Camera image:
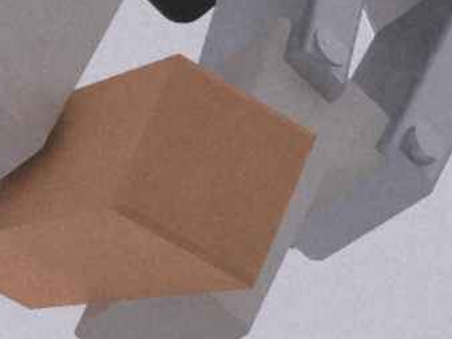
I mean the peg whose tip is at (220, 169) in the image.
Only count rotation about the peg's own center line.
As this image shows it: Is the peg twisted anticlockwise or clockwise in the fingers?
anticlockwise
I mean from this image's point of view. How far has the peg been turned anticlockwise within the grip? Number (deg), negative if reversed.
13
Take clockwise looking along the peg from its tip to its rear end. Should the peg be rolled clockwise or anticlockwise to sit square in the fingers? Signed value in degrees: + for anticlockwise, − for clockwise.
-13
